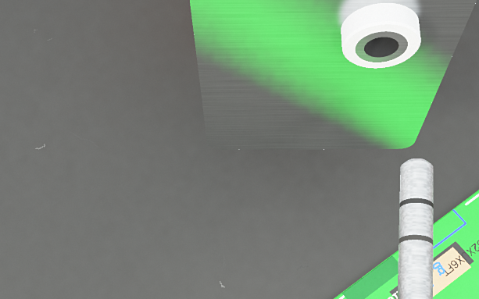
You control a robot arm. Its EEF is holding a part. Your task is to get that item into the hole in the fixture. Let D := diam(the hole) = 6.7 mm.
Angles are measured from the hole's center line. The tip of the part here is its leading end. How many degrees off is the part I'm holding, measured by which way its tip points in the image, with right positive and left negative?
6°
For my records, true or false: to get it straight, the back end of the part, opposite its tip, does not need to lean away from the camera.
False
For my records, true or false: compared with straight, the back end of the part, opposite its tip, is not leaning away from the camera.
True
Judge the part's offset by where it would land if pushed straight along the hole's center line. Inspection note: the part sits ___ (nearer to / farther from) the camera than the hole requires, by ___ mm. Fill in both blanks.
Farther from, 12.6 mm
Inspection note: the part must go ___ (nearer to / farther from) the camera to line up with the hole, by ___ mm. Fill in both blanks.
Nearer to, 12.6 mm
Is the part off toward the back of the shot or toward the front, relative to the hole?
Toward the back
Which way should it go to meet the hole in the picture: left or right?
Left
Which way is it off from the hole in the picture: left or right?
Right
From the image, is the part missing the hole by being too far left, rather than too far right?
No
